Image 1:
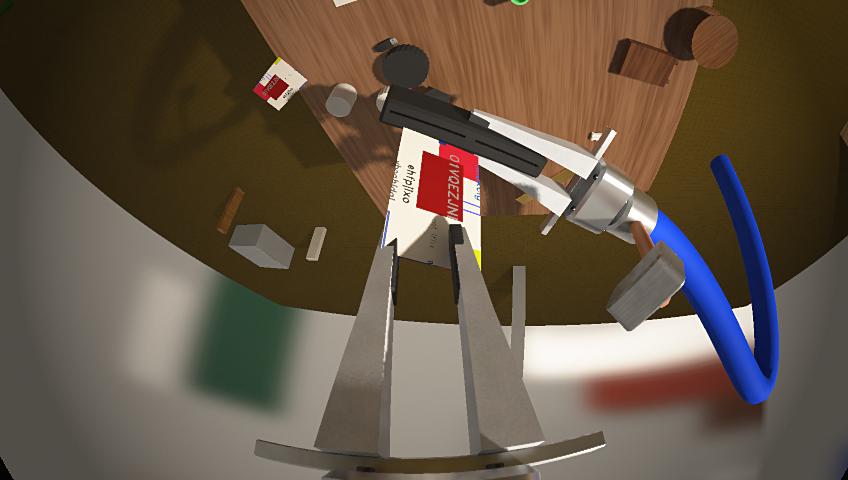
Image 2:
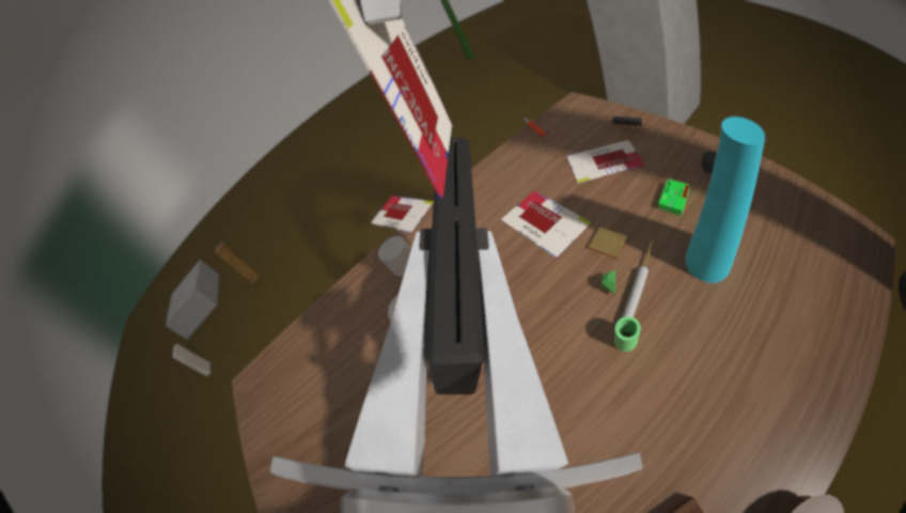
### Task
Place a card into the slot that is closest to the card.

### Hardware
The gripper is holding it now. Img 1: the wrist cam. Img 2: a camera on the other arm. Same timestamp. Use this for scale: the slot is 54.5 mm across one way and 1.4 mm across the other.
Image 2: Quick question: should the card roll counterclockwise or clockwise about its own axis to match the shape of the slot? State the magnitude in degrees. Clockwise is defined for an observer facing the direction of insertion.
4° counterclockwise
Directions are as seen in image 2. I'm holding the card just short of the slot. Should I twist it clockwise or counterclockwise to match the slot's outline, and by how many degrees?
Counterclockwise, 4 degrees.
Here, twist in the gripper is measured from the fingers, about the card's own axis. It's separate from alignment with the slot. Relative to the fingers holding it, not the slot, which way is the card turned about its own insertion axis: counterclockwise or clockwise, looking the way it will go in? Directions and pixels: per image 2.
Clockwise
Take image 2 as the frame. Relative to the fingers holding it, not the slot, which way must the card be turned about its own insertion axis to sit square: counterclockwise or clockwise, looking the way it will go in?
Counterclockwise
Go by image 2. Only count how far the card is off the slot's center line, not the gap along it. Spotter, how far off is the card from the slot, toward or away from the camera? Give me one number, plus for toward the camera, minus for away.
+11 mm
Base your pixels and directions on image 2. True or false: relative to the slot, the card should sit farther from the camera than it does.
True
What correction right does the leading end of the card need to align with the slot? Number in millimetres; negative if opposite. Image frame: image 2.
+4
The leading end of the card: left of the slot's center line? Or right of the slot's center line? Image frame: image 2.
Left
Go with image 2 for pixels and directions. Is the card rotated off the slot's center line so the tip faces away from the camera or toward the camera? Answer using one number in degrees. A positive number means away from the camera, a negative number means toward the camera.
+1
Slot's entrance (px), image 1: (428, 124)
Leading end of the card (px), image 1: (442, 142)
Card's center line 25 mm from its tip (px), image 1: (440, 170)
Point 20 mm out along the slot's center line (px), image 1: (429, 134)
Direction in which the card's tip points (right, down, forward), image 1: [0.08, -0.85, 0.51]
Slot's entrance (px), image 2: (455, 168)
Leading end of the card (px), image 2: (446, 156)
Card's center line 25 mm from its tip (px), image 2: (424, 110)
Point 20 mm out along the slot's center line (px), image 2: (455, 134)
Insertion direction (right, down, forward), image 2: [0.00, 0.65, 0.76]
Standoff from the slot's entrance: 15 mm
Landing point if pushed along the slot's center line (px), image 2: (447, 182)
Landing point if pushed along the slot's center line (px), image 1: (440, 134)
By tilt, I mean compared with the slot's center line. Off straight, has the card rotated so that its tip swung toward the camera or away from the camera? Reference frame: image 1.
Toward the camera
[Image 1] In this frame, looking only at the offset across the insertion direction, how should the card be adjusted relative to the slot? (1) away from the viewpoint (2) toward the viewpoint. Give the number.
2
